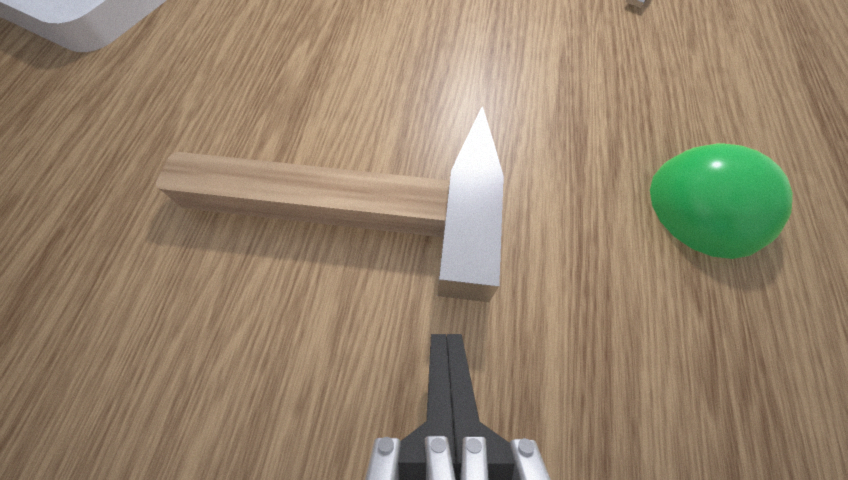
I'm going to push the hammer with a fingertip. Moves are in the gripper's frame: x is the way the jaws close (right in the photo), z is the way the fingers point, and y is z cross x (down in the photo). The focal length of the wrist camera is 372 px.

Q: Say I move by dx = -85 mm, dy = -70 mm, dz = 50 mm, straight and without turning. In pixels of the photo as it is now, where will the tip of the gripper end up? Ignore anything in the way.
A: (266, 154)

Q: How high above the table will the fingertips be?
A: 36 mm

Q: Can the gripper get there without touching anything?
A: Yes
